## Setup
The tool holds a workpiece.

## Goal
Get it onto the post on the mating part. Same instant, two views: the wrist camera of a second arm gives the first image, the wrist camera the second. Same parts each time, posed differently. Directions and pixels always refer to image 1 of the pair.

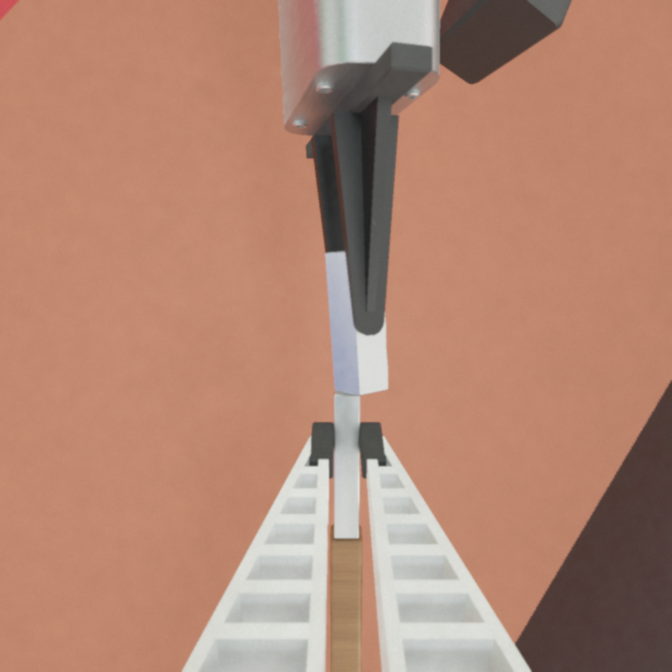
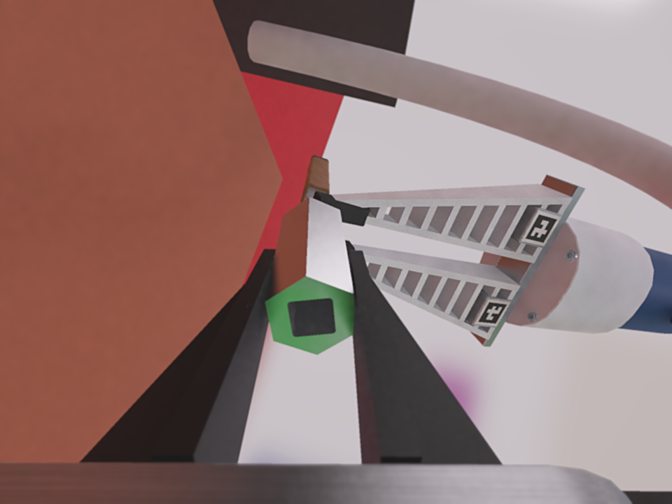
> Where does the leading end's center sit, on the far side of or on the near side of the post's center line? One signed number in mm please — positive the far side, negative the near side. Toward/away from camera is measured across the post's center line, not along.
0.8

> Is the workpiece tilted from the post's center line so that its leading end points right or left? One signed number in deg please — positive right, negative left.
4

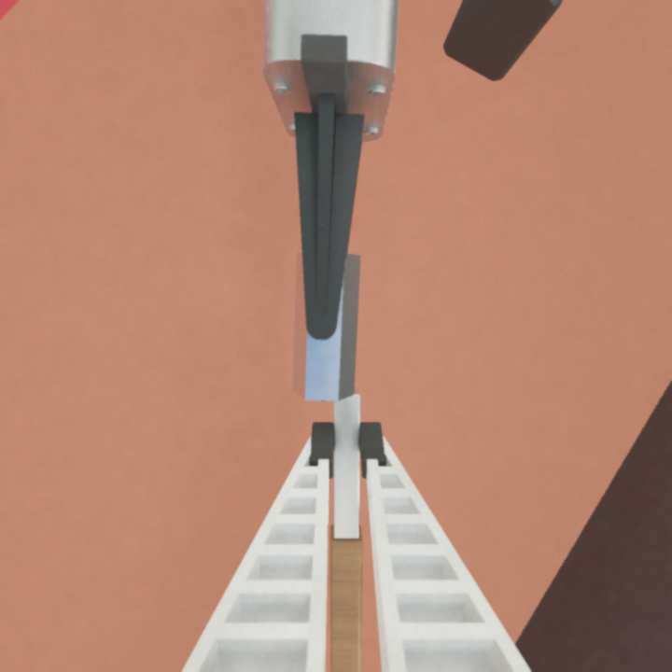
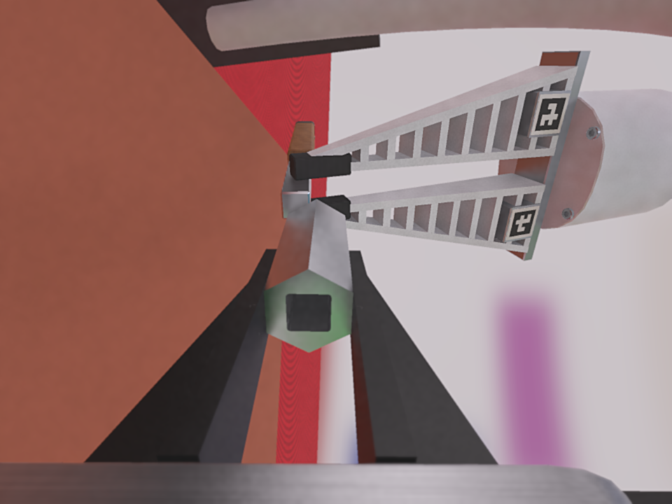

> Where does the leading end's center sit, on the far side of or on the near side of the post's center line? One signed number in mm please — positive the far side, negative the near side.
-6.7

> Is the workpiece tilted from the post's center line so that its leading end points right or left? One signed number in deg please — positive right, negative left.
-2

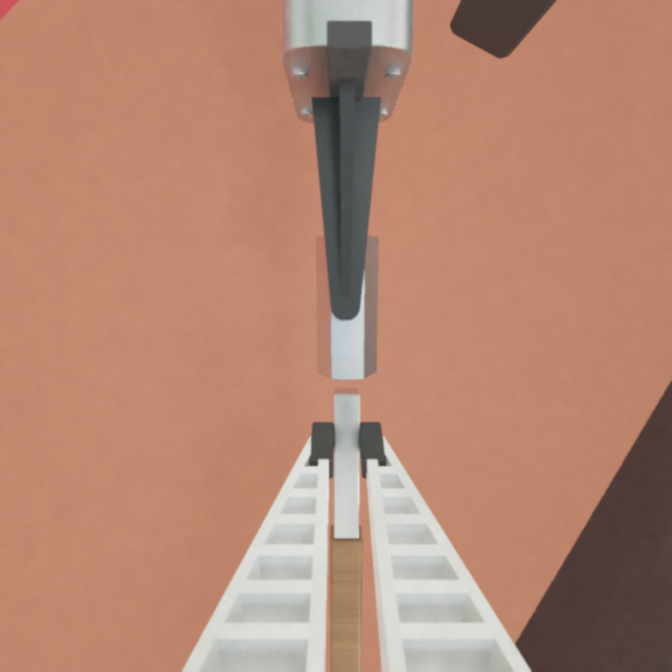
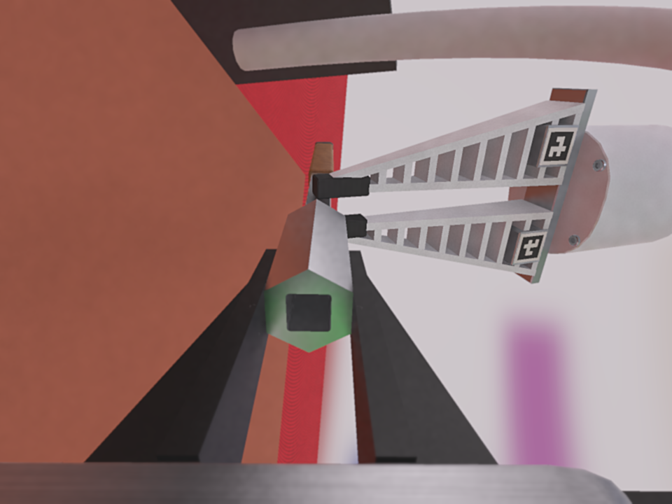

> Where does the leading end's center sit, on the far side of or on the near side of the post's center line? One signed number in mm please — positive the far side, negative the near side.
0.0

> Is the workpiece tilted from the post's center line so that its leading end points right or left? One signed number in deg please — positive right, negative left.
0

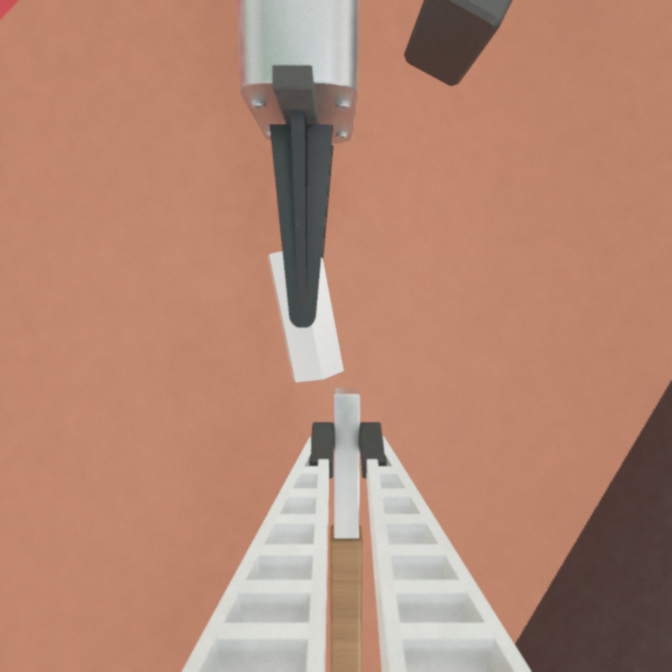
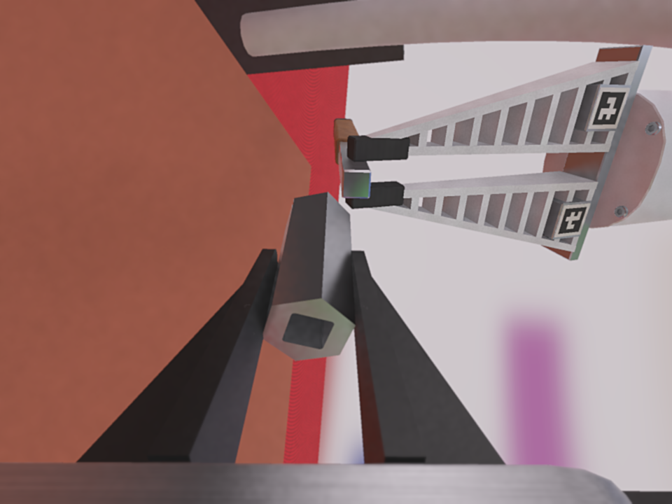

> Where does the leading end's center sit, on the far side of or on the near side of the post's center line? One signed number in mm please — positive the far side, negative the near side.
12.6

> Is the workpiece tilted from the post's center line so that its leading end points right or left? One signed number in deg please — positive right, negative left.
11
